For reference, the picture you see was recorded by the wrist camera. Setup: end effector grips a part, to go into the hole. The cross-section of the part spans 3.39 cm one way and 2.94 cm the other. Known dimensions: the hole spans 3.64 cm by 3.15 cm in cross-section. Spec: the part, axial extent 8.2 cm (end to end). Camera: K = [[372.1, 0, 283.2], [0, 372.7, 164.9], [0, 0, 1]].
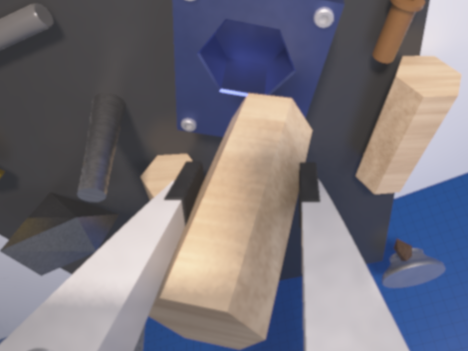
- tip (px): [271, 124]
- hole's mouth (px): [247, 63]
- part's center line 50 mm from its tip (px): [236, 226]
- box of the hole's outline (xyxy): [202, 22, 292, 96]
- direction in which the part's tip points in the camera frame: [0.20, -0.73, 0.65]
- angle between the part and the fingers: 22.9 deg
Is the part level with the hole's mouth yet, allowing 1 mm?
no
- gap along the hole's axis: 10.6 mm
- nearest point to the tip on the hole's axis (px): [244, 80]
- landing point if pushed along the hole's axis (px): [272, 107]
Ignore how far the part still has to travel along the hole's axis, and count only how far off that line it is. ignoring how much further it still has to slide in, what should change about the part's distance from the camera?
make it closer
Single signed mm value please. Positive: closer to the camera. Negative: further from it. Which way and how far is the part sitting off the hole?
-21.1
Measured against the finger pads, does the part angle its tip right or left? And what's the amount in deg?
right, 9.9 deg
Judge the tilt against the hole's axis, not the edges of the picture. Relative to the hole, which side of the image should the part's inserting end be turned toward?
Left
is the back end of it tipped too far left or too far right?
left
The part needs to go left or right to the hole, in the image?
Left
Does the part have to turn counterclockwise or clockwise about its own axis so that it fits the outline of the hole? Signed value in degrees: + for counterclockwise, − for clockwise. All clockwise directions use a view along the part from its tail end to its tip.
-12.3
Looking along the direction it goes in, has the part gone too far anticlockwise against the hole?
Yes
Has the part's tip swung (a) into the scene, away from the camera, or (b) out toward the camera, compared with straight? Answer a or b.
a
